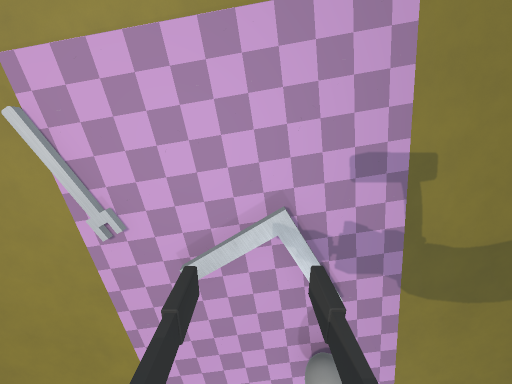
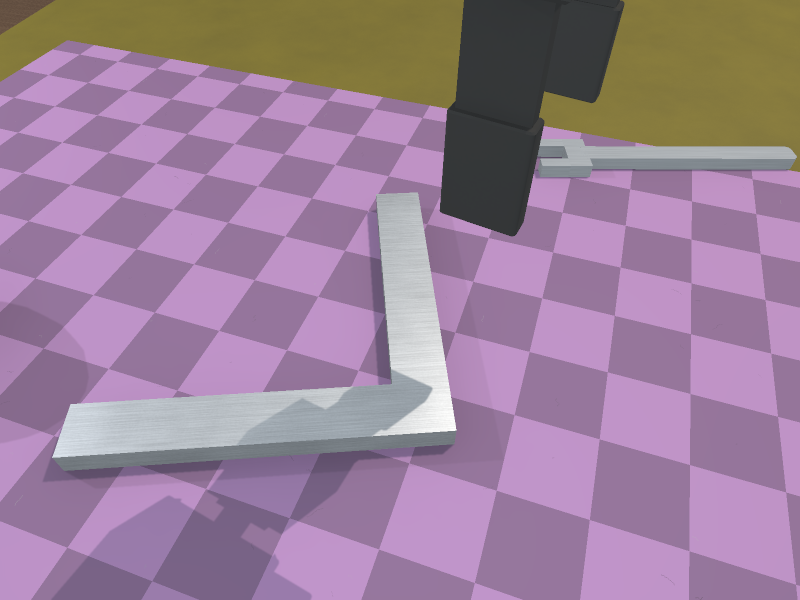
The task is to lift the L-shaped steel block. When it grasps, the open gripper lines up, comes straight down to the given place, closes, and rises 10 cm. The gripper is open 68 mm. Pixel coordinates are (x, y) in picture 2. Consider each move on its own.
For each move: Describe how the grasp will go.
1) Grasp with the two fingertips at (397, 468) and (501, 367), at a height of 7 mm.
It slips out as the fingers close.
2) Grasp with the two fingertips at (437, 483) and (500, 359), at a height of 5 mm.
It slips out as the fingers close.
